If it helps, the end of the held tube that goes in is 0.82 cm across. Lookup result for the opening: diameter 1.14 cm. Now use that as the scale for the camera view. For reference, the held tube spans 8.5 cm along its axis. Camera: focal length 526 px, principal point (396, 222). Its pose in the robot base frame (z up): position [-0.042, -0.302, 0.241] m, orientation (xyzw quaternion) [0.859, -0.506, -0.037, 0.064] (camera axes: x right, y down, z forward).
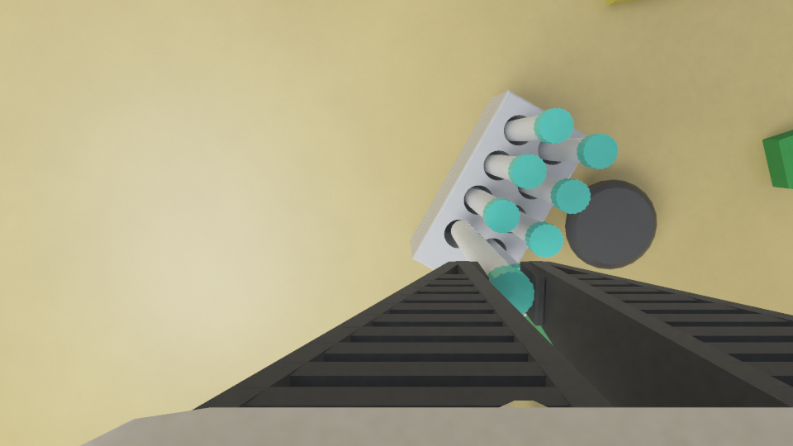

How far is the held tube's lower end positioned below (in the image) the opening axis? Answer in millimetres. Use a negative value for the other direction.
-2.7
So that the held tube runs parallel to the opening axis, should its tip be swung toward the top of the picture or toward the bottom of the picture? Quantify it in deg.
0°
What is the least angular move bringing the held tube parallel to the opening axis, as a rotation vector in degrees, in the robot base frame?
[0, 0, 0]
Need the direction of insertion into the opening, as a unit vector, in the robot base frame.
[0.00, 0.00, -1.00]
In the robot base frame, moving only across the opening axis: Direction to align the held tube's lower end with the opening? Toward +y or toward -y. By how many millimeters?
-y, 1.2 mm
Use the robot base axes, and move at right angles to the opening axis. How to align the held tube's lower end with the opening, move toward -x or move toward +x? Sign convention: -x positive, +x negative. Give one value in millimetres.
+2.5
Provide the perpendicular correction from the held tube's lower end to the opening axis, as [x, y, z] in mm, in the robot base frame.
[-2.5, -1.2, 0.0]
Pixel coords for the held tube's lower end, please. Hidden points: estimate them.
(461, 230)
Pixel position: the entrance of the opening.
(458, 234)
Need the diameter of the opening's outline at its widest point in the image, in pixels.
29 px
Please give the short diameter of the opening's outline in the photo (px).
29 px
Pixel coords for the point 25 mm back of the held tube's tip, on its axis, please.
(471, 242)
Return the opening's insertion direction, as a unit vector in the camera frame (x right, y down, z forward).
[0.00, -0.15, 0.99]
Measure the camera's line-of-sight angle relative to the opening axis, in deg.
12°
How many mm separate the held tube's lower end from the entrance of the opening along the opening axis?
Hard to tell from nearly end-on: roughly 0 to 21 mm. A side view would help.
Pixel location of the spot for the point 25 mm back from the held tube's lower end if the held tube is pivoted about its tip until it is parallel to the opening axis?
(471, 242)
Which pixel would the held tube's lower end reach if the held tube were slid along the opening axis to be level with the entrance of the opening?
(459, 227)
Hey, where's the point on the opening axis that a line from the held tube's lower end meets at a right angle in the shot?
(461, 237)
